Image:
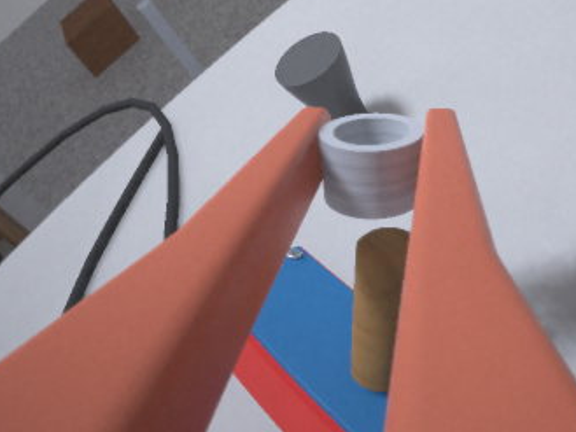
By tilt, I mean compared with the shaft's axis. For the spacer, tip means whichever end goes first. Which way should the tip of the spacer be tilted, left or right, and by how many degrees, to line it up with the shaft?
Left, 7 degrees
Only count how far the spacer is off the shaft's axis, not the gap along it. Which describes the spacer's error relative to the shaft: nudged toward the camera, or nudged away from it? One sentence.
It's nudged away from the camera.
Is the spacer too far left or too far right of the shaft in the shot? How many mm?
Left, 5 mm
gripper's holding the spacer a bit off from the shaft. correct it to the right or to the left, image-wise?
to the right
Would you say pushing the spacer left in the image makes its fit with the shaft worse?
Yes
